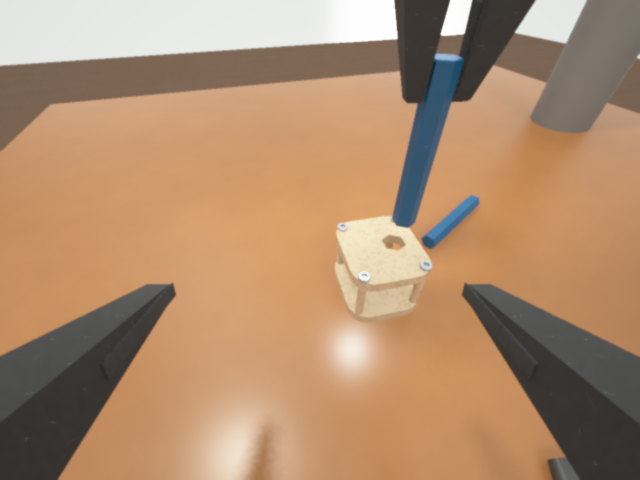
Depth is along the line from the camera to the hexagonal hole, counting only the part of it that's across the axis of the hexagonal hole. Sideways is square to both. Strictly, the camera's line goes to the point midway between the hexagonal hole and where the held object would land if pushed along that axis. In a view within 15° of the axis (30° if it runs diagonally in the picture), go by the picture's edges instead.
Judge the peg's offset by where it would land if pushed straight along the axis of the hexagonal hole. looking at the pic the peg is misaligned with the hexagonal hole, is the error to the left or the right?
to the right
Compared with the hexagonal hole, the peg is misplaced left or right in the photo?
Right
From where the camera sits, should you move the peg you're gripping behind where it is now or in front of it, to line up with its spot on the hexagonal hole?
Behind
